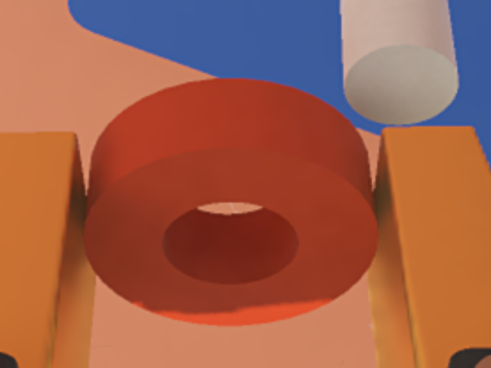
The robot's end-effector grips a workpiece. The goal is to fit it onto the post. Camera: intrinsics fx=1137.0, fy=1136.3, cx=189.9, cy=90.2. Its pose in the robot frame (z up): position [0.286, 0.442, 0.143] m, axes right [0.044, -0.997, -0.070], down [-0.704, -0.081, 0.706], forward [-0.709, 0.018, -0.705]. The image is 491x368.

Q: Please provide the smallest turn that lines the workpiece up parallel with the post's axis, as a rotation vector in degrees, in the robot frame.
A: [-3, 1, 0]

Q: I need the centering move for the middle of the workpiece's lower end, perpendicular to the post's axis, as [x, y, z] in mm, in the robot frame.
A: [9.2, -14.0, 0.0]

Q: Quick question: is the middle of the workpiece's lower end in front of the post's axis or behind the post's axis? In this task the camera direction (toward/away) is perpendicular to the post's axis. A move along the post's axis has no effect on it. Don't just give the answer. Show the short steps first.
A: Leading end at (229, 173), post at (400, 86)
Gap along the axis ≈ 3.6 mm
Pushed straight on, it lands at (231, 144)
Its miss has a component of 56.9 px away from the viewer
Scale that way ≈ 7.76 px/mm
Offset = 56.9 / 7.76 = 7.3 mm
Answer: behind

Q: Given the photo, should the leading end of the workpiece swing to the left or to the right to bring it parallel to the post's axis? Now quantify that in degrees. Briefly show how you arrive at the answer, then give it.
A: Leading end at (229, 173)
10 mm back along its center line: (230, 265)
If it were straight, that would be at (223, 264)
The difference has a component of 6.7 px to the right
At about 11.91 px/mm, that's 6.7 / 11.91 = 0.6 mm
Its back end leans asin(0.6 / 10) = 3° that way, so its leading end points to the left
Answer: 3° right

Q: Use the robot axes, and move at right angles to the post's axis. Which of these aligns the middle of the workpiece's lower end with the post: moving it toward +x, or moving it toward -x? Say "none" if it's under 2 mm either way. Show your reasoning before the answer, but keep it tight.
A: Move to the right ≈ 15.1 mm, along [0.13, -0.99, 0.00]
Move away from the viewer ≈ -7.3 mm, along [-0.99, -0.13, 0.00]
x: 15.1 × 0.13 + -7.3 × -0.99 = 9.2 mm
Answer: +x

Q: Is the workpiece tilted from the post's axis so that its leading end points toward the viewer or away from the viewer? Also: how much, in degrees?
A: 1° toward

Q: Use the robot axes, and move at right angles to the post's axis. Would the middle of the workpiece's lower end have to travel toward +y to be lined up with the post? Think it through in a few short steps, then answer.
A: Move to the right ≈ 15.1 mm, along [0.13, -0.99, 0.00]
Move away from the viewer ≈ -7.3 mm, along [-0.99, -0.13, 0.00]
y: 15.1 × -0.99 + -7.3 × -0.13 = -14.0 mm
Answer: no

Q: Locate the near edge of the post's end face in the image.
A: (403, 44)

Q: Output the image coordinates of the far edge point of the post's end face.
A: (398, 124)

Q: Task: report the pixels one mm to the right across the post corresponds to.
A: 11.8

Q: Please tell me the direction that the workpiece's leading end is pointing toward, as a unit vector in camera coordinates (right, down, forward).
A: [0.01, -0.72, 0.70]

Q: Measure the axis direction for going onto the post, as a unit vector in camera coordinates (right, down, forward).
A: [0.07, -0.71, 0.70]
